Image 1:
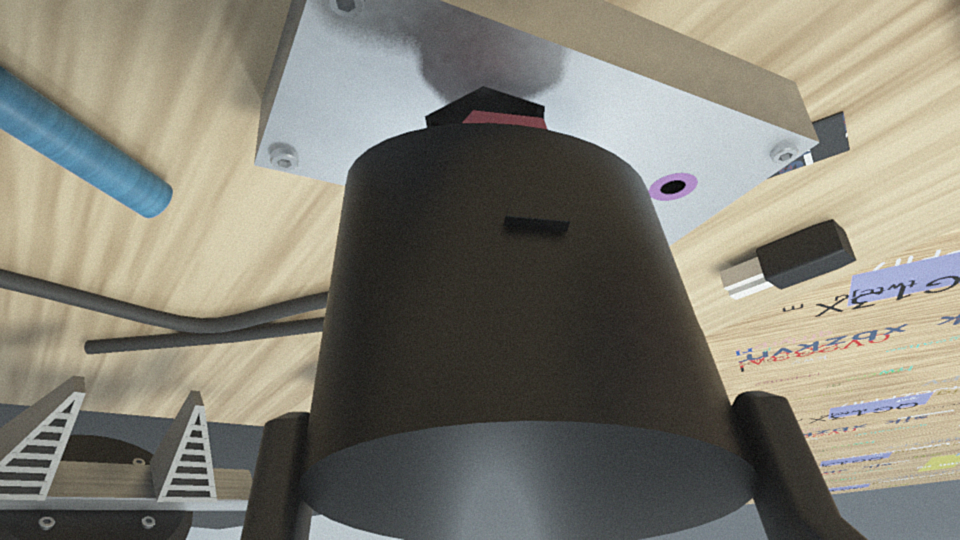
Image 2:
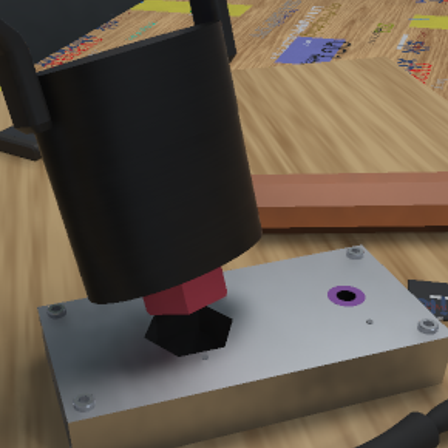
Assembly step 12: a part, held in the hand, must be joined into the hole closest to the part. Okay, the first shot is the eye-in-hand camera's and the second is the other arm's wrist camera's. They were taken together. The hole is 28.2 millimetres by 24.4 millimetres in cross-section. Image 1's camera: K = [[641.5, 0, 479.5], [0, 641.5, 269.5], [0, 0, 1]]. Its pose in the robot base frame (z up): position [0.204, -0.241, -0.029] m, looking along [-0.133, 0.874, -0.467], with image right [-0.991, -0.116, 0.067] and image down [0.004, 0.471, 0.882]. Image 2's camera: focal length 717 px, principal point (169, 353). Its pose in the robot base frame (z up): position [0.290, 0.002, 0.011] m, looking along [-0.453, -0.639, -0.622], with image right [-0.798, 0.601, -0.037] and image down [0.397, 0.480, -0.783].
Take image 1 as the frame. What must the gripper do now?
Swing the part's rear end 17° to the far side, pivoting on its tip. Turn it 17° clockwise, as seen from its rear end. Shift the part 1.7 mm left and 2.1 mm to the far side. Then slide it straight in.
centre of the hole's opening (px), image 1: (486, 133)
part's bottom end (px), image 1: (497, 163)
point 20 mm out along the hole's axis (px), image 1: (493, 213)
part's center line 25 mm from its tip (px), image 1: (507, 247)
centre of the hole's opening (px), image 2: (189, 328)
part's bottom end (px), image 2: (186, 297)
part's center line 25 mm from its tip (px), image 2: (165, 217)
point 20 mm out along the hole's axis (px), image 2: (187, 271)
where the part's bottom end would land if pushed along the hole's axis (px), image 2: (187, 323)
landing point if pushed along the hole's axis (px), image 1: (493, 126)
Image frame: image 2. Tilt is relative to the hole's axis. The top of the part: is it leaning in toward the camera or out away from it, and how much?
Out away from the camera, 12 degrees
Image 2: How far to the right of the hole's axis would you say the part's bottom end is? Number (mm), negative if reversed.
-0.5
